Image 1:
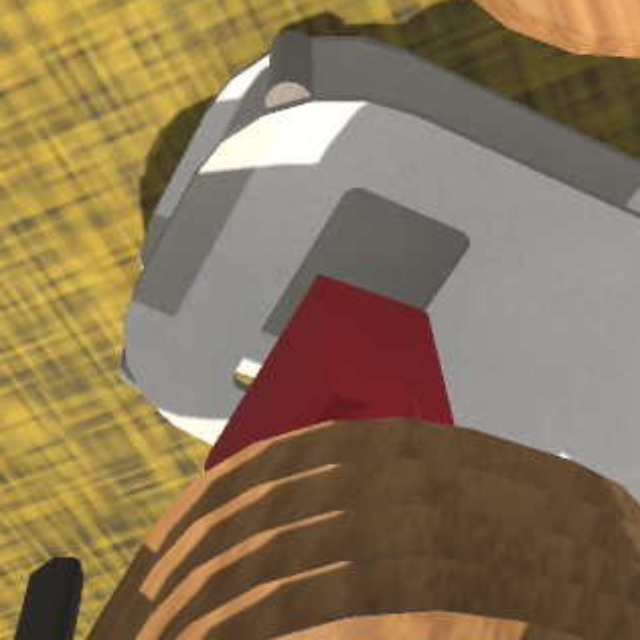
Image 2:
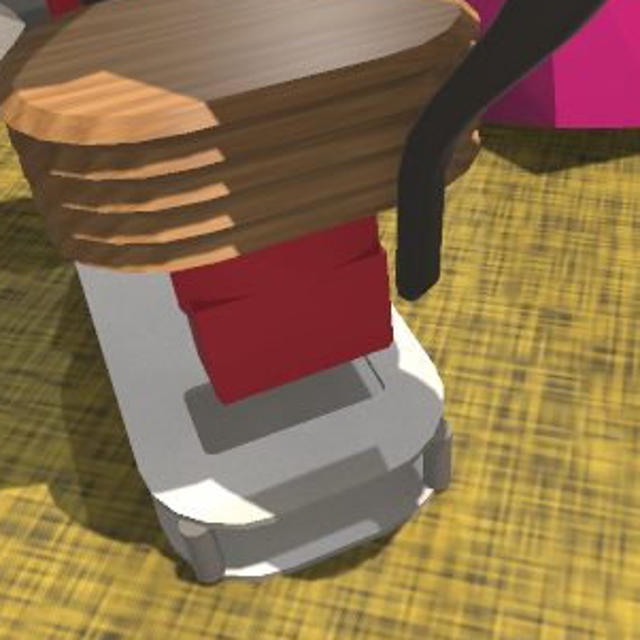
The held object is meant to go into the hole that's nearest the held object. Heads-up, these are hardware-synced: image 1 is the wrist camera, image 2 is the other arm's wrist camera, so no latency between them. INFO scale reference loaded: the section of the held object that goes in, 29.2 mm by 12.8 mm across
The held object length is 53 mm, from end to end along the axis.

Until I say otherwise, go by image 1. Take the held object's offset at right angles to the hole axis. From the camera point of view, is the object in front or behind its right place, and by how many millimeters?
Behind, 1 mm
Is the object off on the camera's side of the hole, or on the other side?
the other side
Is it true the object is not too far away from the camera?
No
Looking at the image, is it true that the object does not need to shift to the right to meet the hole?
No
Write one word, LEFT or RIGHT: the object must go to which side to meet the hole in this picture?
RIGHT
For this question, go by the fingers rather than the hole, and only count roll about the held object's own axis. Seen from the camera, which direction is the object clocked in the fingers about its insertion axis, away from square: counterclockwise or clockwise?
clockwise
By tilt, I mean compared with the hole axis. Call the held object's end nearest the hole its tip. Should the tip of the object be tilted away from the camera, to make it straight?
Yes
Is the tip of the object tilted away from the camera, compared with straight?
No
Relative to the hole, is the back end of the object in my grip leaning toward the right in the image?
Yes
